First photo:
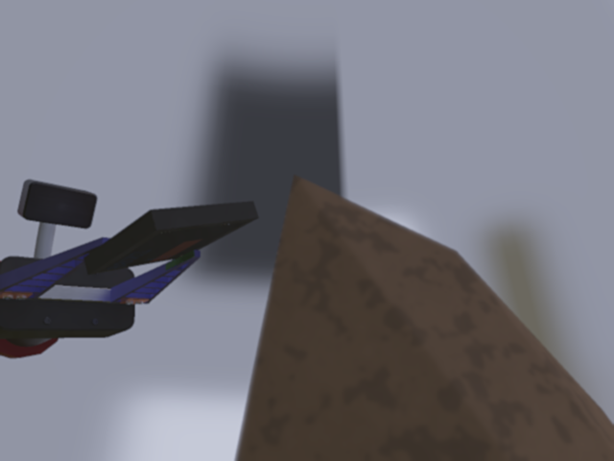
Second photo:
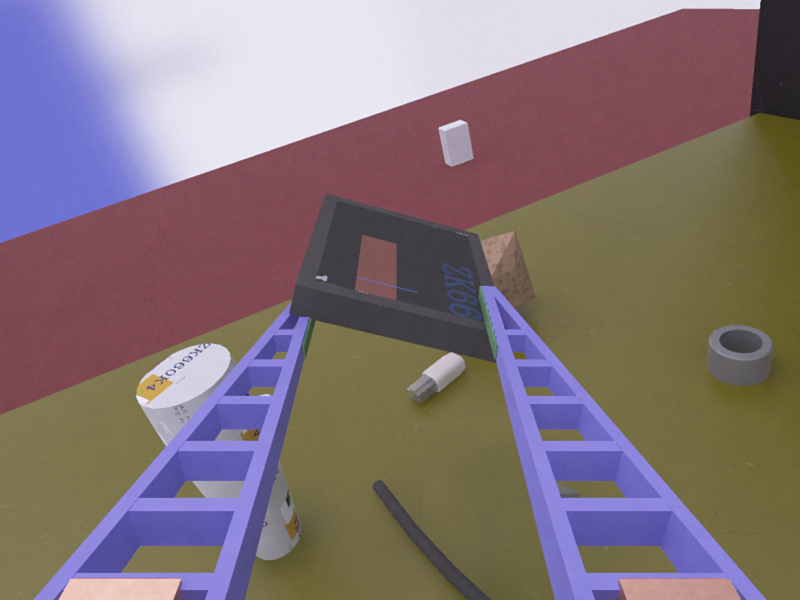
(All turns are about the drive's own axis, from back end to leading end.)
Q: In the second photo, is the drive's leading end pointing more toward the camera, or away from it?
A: away
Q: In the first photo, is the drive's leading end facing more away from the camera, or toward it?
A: toward
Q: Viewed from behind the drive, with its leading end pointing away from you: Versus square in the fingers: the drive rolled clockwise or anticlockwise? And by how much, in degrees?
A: 16° clockwise
